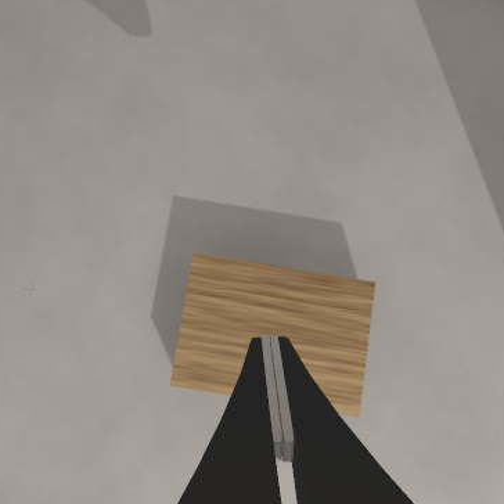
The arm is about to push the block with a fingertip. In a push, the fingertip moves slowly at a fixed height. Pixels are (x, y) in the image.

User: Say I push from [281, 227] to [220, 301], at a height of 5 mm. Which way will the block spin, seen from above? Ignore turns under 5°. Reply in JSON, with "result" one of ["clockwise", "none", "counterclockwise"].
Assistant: {"result": "counterclockwise"}
